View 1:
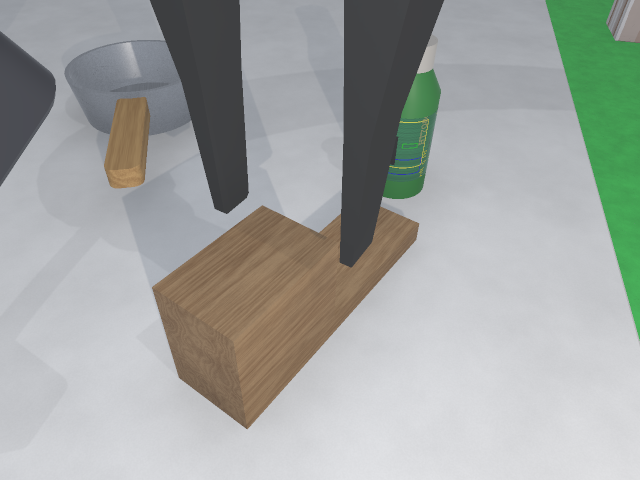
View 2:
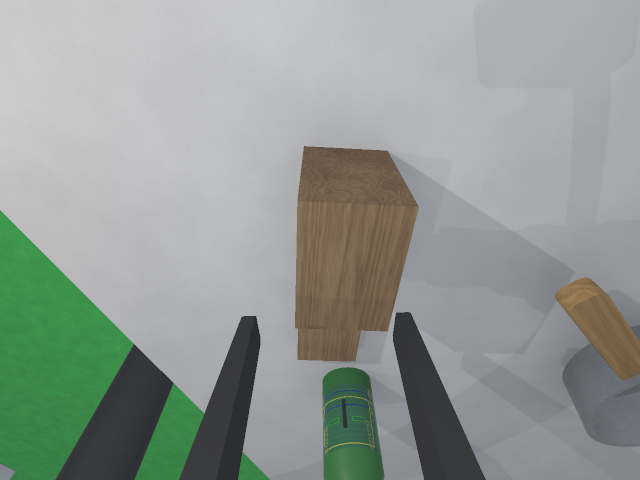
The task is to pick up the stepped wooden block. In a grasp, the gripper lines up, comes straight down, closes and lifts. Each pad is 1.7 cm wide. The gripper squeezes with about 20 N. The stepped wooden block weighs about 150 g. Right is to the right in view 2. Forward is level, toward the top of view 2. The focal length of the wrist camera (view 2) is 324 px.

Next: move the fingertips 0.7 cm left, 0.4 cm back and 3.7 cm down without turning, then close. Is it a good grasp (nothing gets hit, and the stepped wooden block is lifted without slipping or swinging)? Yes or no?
No

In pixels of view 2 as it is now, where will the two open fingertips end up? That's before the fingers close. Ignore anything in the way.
[256, 278] and [365, 275]

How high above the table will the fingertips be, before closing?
4.1 cm

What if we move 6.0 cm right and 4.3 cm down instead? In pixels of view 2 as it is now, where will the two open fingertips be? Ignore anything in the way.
[382, 264] and [490, 261]

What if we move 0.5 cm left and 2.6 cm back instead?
[253, 366] and [377, 363]
